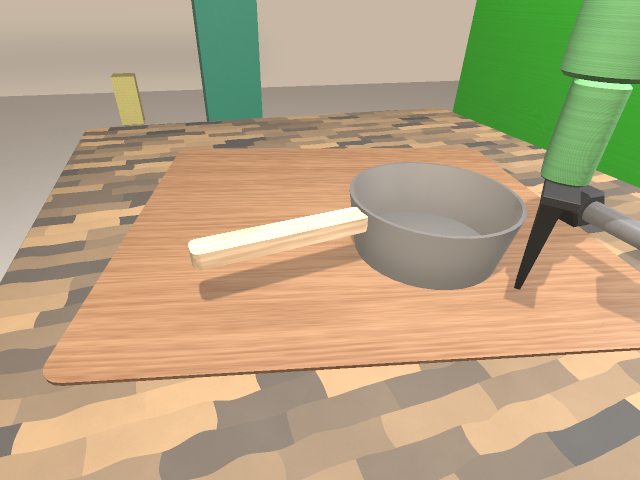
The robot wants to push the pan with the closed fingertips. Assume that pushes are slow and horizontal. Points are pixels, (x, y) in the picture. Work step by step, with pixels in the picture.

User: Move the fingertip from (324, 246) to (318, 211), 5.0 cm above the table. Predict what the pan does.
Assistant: Center of mass: (419, 229)
Looking along the push, its line passes 10.3 cm left of the center of mass.
Pushing on the left turns it clockwise.
Answer: It slides, and turns clockwise by about 20° (seen from above).
